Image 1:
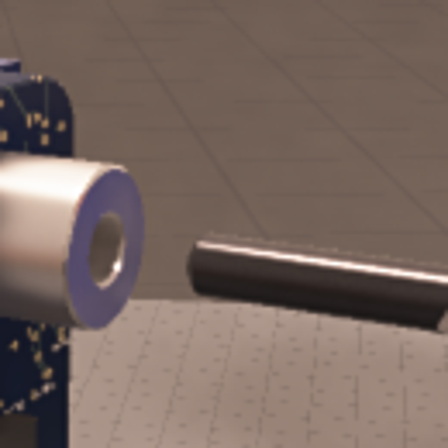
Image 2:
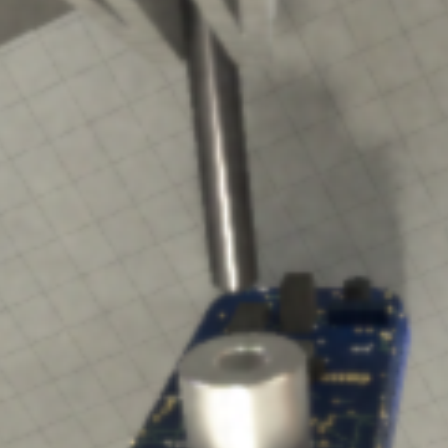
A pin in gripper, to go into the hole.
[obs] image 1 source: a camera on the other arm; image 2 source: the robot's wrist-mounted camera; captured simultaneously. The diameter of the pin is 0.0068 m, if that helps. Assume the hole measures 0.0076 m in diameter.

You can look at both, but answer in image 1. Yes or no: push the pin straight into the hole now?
Yes. It's lined up and straight, so slide it straight in.
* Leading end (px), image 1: (196, 263)
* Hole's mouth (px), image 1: (107, 249)
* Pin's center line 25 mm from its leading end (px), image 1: (409, 294)
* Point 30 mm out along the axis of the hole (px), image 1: (352, 285)
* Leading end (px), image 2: (236, 286)
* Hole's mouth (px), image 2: (241, 358)
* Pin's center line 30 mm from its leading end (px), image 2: (214, 78)
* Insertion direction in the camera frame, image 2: [0.03, 0.92, 0.39]
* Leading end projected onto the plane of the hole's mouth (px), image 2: (243, 358)
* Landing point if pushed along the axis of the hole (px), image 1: (105, 250)
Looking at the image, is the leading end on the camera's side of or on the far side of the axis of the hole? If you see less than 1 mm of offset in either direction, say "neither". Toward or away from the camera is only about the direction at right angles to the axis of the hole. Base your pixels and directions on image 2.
neither
